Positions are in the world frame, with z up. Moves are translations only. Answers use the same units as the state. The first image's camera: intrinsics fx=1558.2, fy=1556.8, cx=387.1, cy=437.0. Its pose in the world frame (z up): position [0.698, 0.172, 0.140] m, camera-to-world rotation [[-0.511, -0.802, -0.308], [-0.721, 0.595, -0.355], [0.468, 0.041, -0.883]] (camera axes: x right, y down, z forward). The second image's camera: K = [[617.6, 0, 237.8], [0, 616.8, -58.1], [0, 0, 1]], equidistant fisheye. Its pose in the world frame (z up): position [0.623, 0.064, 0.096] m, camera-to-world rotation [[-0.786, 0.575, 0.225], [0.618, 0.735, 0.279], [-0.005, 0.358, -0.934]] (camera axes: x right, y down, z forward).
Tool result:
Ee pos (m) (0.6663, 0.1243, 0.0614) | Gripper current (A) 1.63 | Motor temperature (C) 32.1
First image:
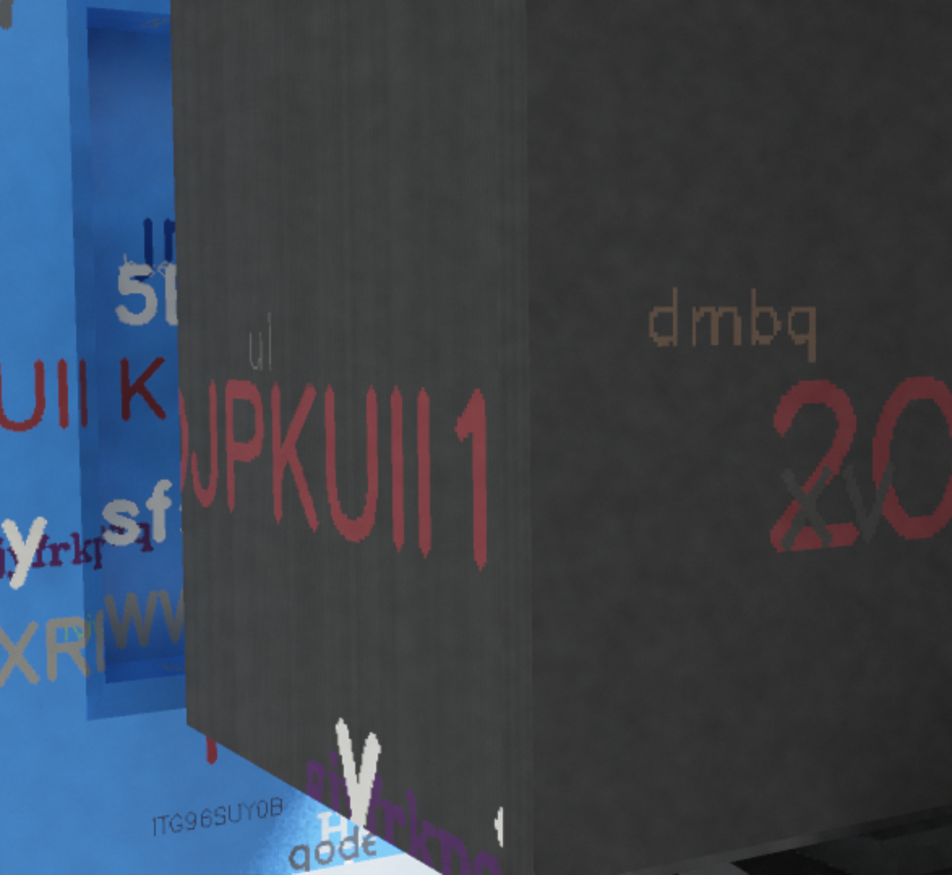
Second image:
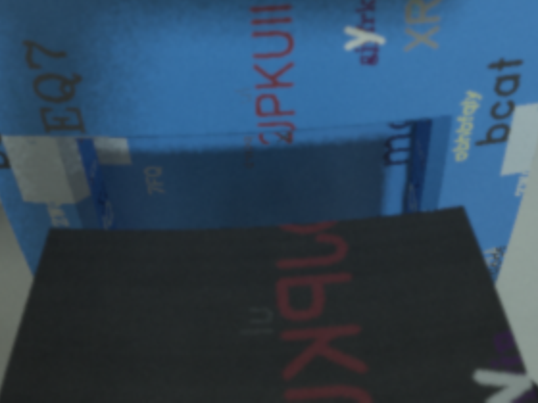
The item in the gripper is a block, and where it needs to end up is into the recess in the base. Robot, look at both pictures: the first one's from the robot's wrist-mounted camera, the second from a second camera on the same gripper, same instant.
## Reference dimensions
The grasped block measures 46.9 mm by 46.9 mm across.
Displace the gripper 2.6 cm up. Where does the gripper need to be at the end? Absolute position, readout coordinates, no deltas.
(0.6663, 0.1243, 0.0874)
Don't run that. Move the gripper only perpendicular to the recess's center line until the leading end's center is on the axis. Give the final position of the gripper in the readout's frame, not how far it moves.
(0.6662, 0.1241, 0.0614)
